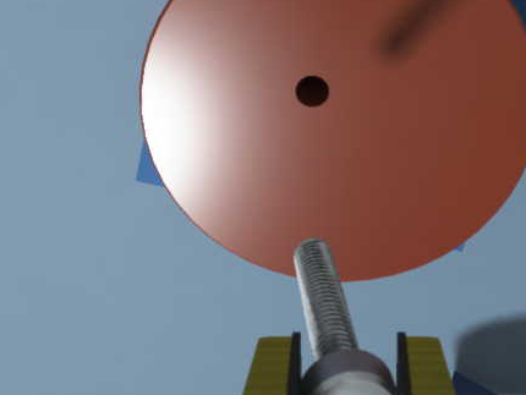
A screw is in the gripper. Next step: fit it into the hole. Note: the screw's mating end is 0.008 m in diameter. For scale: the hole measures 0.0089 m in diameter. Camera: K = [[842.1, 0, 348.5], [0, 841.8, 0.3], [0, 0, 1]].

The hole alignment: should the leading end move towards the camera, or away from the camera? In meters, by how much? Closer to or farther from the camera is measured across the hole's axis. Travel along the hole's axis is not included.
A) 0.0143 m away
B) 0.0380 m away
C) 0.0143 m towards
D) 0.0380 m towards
C
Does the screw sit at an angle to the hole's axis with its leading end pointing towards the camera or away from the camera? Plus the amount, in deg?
Away, 6.8 degrees
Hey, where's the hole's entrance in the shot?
(312, 91)
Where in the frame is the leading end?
(312, 254)
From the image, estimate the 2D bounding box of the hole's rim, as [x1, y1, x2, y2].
[295, 75, 329, 107]
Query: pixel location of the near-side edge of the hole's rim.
(313, 75)
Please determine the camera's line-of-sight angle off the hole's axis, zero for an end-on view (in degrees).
22.8 degrees
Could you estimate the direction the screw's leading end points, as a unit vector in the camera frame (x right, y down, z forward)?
[-0.15, -0.18, 0.97]
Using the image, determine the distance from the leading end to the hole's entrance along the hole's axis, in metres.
0.0519 m
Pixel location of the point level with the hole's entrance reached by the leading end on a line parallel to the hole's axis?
(320, 142)
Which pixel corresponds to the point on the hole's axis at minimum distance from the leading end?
(302, 191)
